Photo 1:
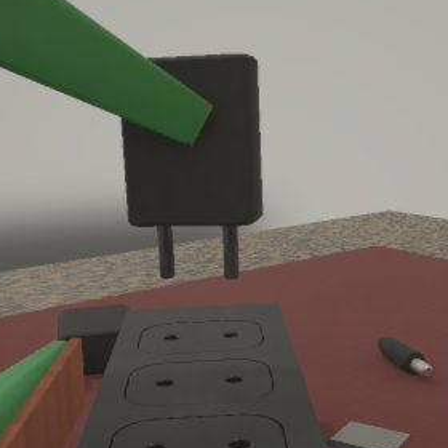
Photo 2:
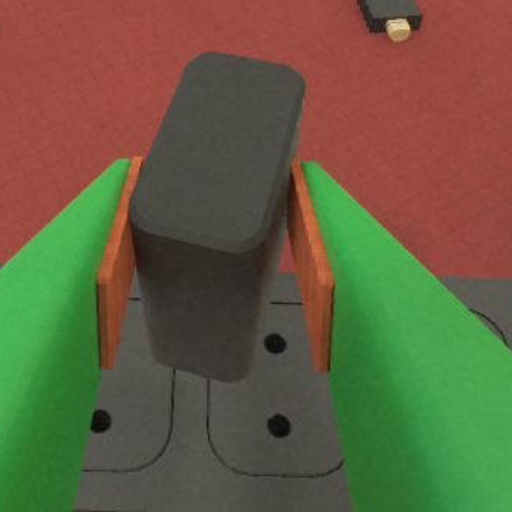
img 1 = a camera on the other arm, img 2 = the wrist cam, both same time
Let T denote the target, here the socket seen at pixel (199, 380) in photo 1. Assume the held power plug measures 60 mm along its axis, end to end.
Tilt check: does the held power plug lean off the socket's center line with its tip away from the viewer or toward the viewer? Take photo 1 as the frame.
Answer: Toward
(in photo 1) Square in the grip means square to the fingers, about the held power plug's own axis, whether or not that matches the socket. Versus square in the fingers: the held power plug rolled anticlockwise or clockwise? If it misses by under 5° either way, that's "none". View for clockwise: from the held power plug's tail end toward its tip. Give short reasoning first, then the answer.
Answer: Across its tip, its midline runs from x=160, y=277 to x=239, y=278
Square in the fingers, that would run from x=158, y=279 to x=240, y=276
So it's rolled about 15° clockwise
Answer: Clockwise
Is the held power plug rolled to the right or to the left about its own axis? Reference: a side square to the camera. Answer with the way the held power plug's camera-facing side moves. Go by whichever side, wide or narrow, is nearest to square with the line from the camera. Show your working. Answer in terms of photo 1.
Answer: Across its tip, its midline runs from x=160, y=277 to x=239, y=278
Square to the camera, that would run from x=158, y=280 to x=240, y=275
So it's rolled about 16° to the left
Answer: Left
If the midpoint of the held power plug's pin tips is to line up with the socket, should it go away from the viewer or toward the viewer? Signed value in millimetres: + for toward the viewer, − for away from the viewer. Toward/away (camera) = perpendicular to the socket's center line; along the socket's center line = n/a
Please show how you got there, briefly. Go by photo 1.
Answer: Photo 1: tip at x=199, y=277, socket at x=199, y=380
Photo 2: tip at x=219, y=324, socket at x=277, y=382
Let g be the gap along the axis, d the offset away from photo 1's camera, and s the offset to the right in photo 1
s ≈ 1.5 mm
In photo 1 it looks 29.0 mm out along the axis: 0.93 g + 0.36 d = 29.0
In photo 2 it looks -14.0 mm across the axis (right is positive): -0.95 d - 0.3 s = -14.0
Solving: g = 25.7 mm, d = 14.3 mm
Answer: 14.3
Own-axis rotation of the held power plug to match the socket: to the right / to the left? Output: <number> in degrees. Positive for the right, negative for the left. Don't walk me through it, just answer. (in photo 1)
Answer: 15
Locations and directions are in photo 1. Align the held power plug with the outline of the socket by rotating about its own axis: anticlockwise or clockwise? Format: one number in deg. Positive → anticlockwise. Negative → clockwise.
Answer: 15
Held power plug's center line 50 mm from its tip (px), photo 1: x=190, y=98
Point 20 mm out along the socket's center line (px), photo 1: x=195, y=311
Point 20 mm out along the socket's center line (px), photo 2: x=286, y=343
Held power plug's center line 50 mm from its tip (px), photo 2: x=222, y=178
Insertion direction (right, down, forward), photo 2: [-0.02, 0.68, 0.73]
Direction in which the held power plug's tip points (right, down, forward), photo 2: [0.01, 0.68, 0.73]
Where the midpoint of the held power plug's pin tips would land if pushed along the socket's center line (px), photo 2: x=215, y=375
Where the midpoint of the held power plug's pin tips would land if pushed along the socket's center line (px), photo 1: x=204, y=362
